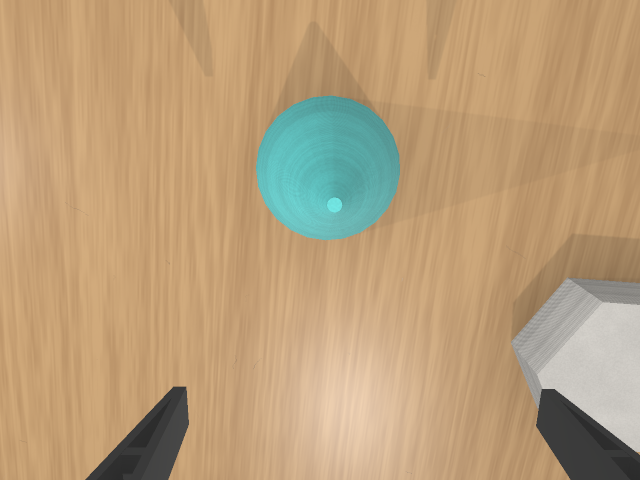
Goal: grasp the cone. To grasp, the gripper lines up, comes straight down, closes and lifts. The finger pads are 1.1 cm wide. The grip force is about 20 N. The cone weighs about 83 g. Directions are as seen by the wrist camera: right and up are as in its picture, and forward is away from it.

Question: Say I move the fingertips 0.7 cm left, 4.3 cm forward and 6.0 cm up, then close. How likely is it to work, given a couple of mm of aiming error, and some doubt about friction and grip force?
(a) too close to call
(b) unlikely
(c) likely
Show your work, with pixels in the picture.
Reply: Open fingertips: [201, 182] and [460, 185]
Their height above the table: 5.8 cm
Way in: clear.
The fingers overlap it by 1.9 cm from their tips.
Width at the pads: 1.9 cm
Once gripped, the pads press on it about 20° from head-on.
Weight: about 83 g
Center of mass: [329, 177], 0.3 cm horizontally from the middle of where it's gripped
The pads can hold that.
Answer: c
